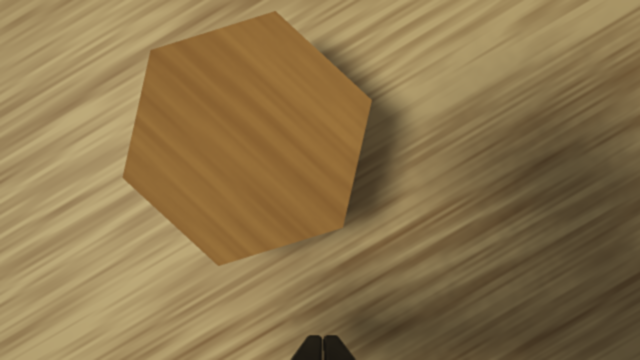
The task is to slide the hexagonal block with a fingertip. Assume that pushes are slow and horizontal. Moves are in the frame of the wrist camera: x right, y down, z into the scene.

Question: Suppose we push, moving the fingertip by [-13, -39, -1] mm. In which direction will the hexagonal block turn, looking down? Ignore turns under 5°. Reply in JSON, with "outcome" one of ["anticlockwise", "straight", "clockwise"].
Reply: {"outcome": "straight"}

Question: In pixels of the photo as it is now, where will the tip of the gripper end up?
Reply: [273, 202]

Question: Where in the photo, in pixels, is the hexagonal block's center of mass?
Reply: [256, 143]
